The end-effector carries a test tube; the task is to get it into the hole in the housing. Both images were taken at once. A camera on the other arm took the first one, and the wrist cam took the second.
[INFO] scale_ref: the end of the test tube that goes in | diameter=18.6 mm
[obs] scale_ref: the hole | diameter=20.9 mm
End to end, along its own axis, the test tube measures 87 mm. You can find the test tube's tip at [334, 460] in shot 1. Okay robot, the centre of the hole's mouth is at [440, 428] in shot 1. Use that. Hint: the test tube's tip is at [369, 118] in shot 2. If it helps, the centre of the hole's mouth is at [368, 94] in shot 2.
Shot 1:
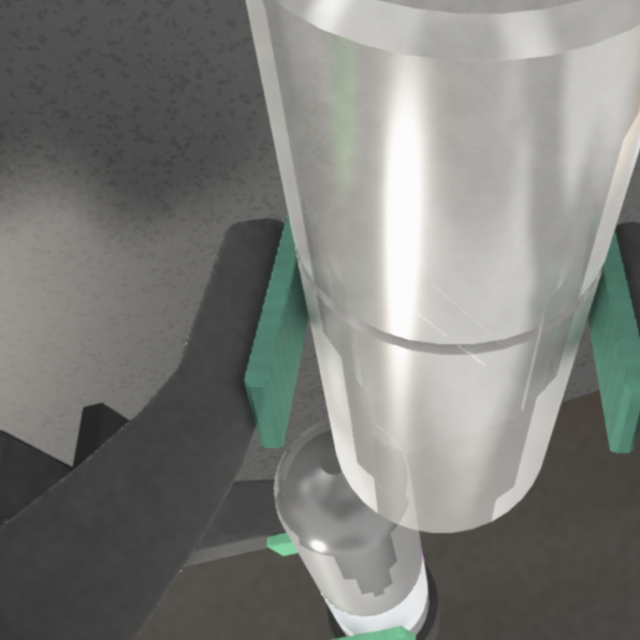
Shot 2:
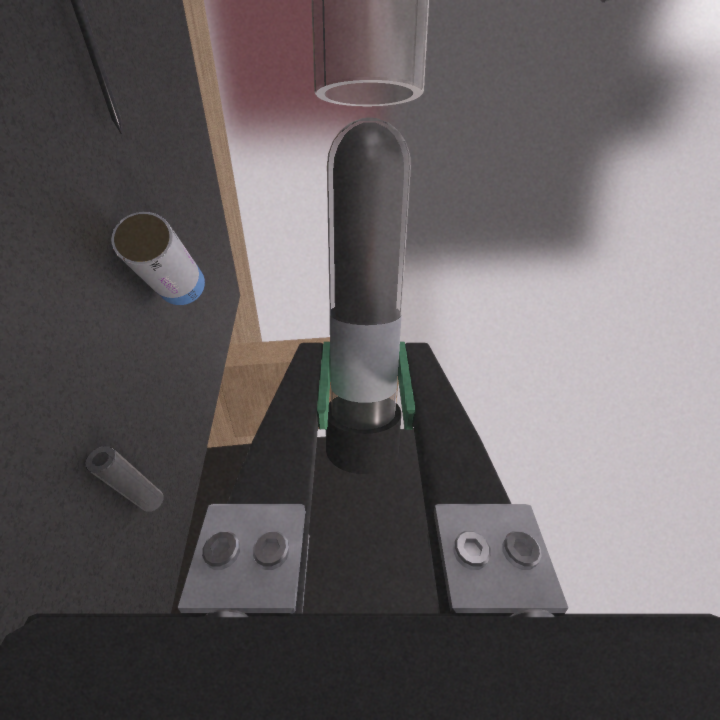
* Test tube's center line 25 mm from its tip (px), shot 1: [356, 524]
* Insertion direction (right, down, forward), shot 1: [0.02, -0.61, -0.79]
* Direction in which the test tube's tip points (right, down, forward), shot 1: [-0.02, -0.60, -0.80]
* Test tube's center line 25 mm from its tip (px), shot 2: [366, 241]
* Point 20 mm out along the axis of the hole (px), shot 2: [367, 187]
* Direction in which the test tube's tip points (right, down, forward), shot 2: [0.01, -0.90, -0.43]
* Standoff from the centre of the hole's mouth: 7.1 mm
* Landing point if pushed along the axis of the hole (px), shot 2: [370, 78]
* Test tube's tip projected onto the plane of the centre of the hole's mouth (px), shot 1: [329, 437]
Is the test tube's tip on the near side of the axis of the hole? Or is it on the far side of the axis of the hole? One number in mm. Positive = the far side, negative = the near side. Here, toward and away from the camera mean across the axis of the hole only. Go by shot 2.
-13.5
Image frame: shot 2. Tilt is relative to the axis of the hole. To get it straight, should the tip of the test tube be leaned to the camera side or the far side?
Lean it 3° to the far side.
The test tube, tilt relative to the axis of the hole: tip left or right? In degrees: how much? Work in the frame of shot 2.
Right, 1 degree
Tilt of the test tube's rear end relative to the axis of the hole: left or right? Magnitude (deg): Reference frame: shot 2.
Left, 1 degree
